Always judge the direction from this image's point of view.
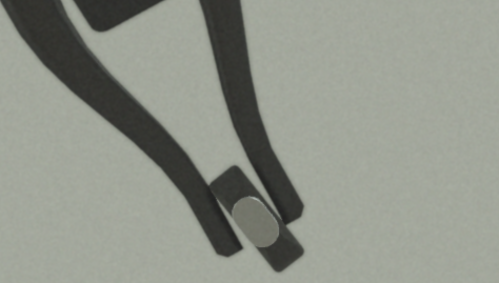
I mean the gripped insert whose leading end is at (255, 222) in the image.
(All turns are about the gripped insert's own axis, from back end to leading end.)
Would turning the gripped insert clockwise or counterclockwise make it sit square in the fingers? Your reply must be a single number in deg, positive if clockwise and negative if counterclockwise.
9.0
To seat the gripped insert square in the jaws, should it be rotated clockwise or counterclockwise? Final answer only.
clockwise
